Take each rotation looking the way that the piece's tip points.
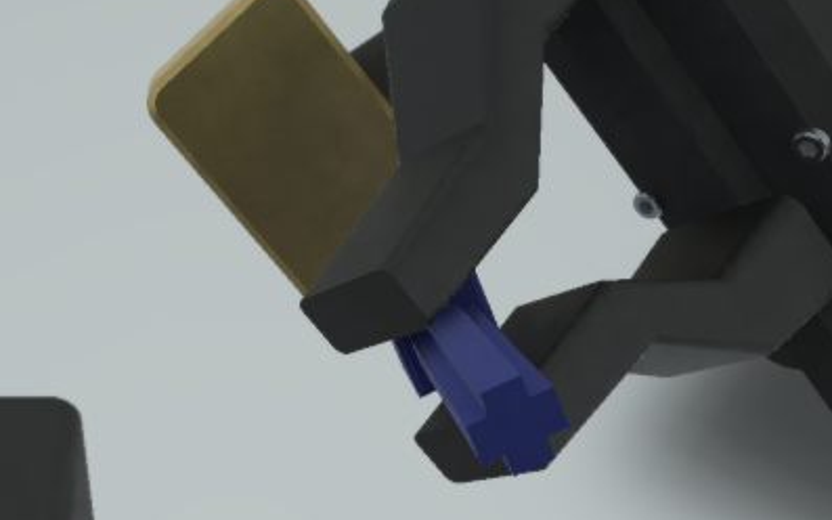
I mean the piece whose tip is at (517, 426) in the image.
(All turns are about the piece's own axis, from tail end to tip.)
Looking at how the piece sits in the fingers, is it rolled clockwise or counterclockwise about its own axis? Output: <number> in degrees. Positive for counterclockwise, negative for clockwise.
16
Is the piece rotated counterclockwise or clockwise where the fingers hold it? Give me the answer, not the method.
Counterclockwise
